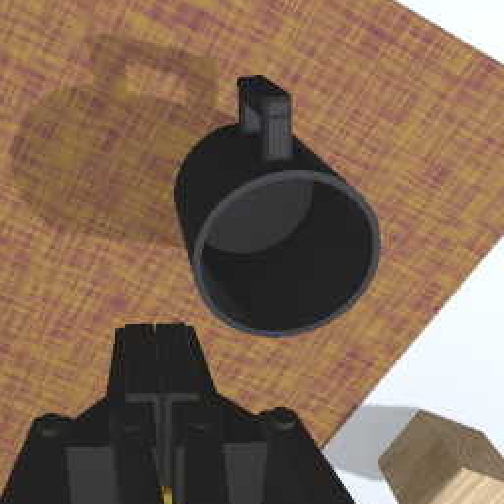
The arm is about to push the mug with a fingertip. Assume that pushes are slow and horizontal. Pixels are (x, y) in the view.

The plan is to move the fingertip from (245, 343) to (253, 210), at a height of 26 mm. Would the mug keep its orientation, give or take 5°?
Yes
